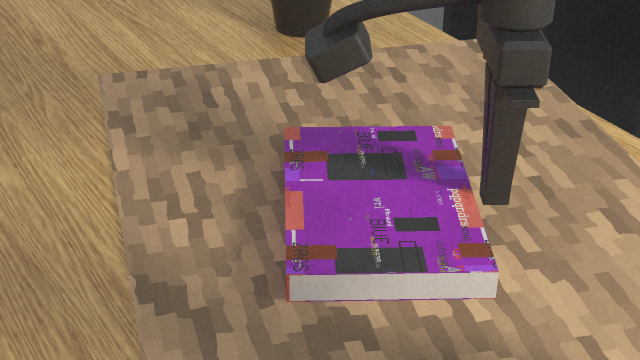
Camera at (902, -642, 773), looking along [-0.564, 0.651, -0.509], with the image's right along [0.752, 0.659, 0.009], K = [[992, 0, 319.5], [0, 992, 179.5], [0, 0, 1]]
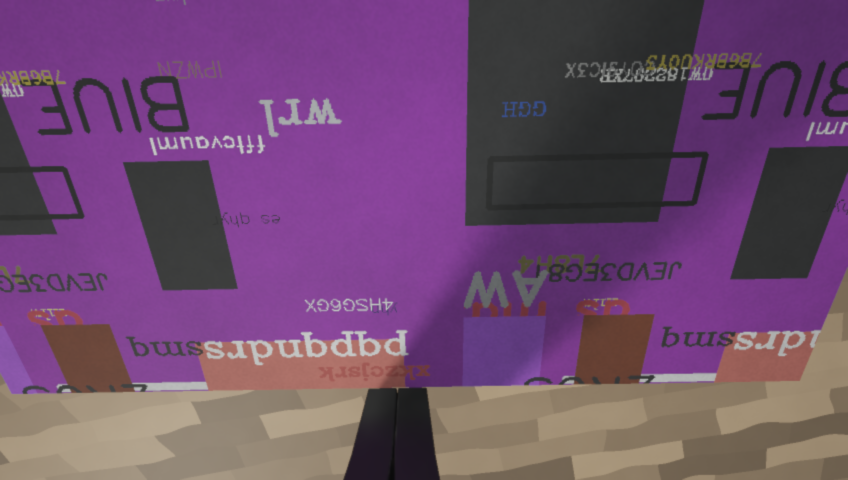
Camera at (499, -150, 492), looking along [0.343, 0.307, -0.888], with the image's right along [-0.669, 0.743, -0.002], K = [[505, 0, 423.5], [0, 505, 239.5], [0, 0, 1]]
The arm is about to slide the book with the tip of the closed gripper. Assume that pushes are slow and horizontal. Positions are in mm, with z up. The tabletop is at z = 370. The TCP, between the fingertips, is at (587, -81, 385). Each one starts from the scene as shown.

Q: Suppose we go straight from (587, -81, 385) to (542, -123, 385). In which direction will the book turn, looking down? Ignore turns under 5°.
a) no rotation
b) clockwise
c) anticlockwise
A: a

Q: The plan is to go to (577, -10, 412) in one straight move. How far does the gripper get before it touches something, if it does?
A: All the way

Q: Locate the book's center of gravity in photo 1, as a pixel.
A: (378, 203)

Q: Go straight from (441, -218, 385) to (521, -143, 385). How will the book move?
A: It slides along with almost no turn.

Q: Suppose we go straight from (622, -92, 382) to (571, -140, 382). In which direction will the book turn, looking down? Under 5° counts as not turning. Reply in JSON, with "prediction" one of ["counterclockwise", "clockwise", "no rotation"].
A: {"prediction": "clockwise"}

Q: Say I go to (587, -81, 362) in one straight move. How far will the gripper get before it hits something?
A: About 16 mm

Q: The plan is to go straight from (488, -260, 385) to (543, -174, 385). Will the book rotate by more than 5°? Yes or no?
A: Yes

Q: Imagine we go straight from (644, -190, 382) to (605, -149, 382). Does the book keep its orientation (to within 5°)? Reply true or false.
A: false

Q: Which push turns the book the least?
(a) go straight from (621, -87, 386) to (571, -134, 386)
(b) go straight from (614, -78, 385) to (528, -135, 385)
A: (b)

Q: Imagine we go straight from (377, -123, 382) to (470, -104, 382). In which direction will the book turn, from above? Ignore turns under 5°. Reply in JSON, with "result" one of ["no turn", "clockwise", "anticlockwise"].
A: {"result": "clockwise"}

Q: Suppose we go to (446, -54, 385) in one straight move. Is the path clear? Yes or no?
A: No

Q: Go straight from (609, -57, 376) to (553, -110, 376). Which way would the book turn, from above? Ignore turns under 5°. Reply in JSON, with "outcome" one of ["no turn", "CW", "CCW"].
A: {"outcome": "no turn"}

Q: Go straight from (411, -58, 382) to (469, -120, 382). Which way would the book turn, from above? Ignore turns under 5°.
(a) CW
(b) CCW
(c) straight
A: b

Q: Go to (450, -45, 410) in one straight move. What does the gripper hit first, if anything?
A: The book

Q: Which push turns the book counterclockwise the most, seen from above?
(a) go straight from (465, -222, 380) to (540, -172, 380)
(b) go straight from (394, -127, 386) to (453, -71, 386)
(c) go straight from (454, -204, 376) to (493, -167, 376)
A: (a)

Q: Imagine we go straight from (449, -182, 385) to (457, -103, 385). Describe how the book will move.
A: It slides, and turns clockwise by about 25° (seen from above).

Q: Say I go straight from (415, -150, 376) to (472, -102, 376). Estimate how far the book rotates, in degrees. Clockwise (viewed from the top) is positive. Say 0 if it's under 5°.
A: 23
